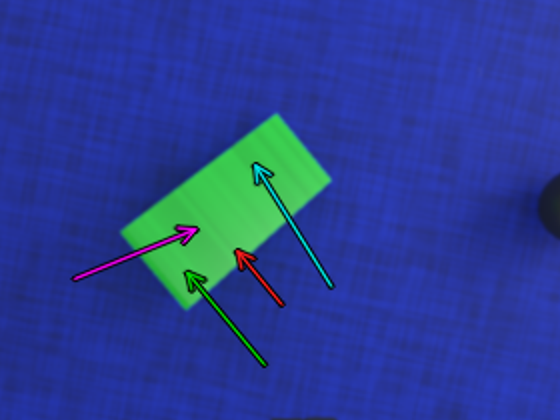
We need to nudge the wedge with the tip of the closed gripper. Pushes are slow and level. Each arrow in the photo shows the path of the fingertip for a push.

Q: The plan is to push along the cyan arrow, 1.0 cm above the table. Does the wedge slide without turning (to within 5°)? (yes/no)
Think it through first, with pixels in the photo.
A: The push goes from (331, 286) to (255, 165).
In the photo, it goes mostly up.
The center of mass is at (212, 222).
The push's line passes right of the center of mass.
Pushing up, right of the center of mass, turns it counterclockwise.
Answer: no
